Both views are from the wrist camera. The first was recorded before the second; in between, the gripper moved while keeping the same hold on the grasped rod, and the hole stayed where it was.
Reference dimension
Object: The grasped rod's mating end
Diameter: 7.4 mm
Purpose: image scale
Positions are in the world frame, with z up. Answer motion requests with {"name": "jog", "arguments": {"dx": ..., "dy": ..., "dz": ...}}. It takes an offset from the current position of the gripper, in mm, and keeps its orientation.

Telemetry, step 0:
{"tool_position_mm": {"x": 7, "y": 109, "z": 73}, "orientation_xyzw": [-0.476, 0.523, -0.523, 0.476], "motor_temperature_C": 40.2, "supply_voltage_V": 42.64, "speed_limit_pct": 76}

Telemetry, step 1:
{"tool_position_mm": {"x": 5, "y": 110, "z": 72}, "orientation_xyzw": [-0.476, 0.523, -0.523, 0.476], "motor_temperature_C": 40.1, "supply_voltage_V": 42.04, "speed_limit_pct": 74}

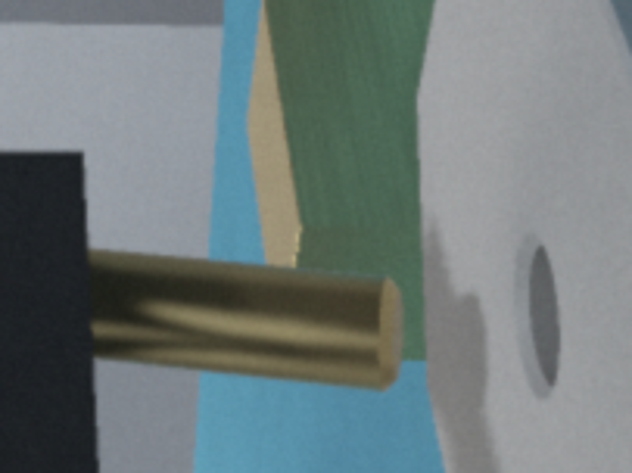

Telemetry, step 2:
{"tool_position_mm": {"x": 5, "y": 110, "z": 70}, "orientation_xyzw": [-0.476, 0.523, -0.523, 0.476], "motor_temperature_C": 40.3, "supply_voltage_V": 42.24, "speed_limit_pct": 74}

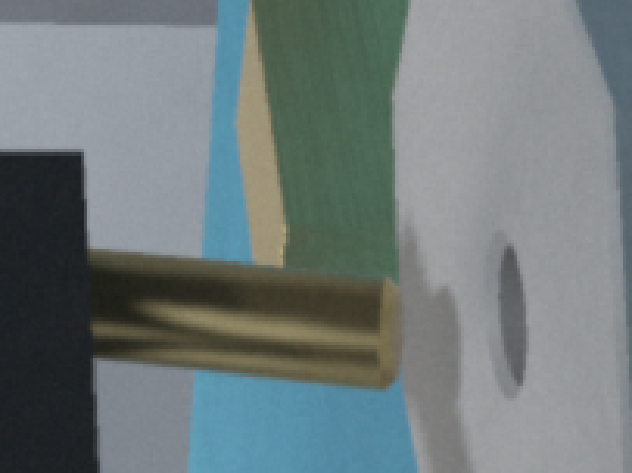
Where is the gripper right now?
{"x": 5, "y": 110, "z": 70}

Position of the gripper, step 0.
{"x": 7, "y": 109, "z": 73}

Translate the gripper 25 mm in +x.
{"name": "jog", "arguments": {"dx": 25, "dy": 0, "dz": 0}}
